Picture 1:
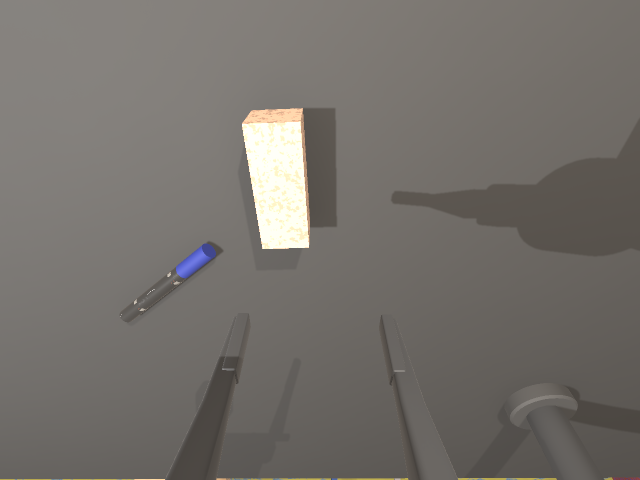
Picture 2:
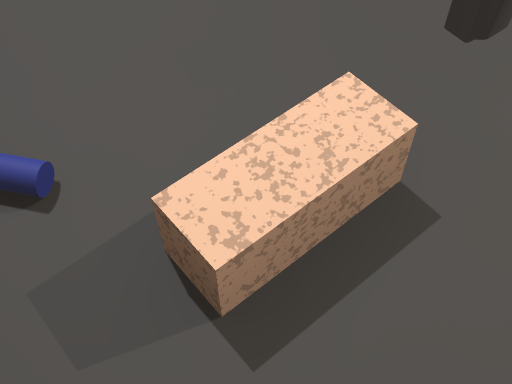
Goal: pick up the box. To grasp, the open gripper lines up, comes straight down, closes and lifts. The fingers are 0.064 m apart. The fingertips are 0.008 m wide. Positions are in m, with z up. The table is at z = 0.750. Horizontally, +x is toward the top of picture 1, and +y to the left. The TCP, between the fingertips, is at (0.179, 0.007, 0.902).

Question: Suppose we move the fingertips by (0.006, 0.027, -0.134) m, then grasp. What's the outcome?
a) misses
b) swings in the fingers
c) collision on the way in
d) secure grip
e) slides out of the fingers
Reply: d

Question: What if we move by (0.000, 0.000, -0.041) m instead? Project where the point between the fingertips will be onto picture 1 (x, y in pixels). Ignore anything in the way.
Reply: (315, 268)

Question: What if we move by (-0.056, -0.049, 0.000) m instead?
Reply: (399, 385)

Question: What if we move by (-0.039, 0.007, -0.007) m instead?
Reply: (303, 357)

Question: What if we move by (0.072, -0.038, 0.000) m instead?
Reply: (415, 186)
